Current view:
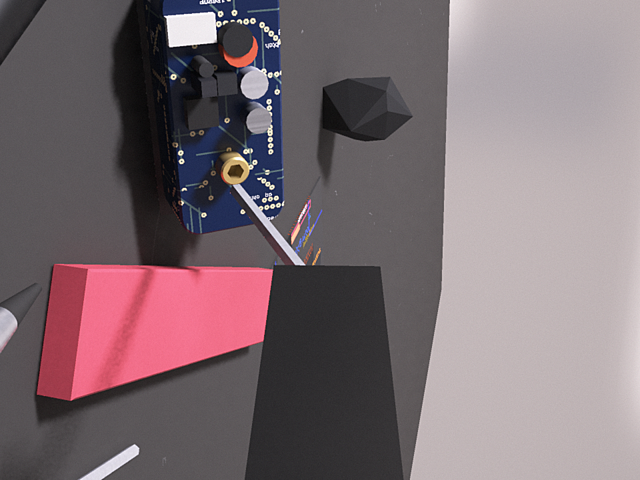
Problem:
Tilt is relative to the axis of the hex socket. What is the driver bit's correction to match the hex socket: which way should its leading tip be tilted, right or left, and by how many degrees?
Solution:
Left, 2 degrees
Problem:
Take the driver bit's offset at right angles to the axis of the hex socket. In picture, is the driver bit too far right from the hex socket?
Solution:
No
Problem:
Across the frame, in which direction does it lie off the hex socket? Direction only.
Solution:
left
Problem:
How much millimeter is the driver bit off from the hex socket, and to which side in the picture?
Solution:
3 mm to the left
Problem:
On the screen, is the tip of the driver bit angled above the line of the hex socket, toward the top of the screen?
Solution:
No
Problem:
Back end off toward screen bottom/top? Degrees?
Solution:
Toward screen top, 2°
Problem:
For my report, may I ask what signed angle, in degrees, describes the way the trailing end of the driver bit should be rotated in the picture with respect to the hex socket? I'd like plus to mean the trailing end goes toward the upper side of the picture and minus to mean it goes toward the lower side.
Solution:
-2°
